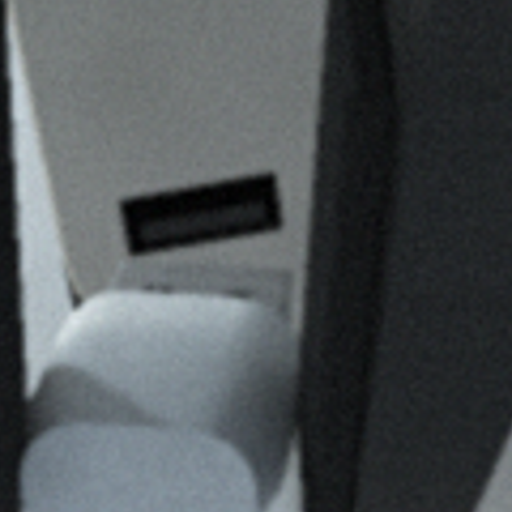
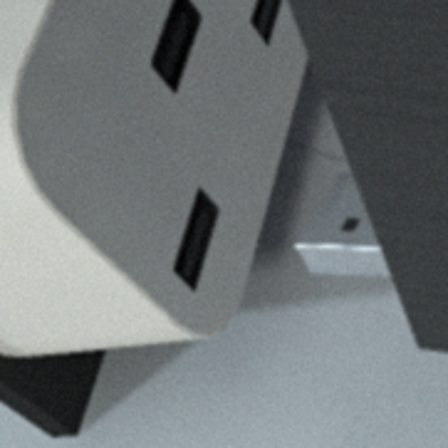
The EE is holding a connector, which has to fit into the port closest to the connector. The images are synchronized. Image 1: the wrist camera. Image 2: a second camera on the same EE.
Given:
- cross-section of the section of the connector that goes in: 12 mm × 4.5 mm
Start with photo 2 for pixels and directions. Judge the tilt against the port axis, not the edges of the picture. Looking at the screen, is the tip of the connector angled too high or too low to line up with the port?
Too high
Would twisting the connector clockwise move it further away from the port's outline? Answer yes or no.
Yes
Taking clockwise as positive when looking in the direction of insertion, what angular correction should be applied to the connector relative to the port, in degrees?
-11°
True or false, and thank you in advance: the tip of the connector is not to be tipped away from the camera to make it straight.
True
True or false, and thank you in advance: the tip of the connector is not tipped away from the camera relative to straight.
False
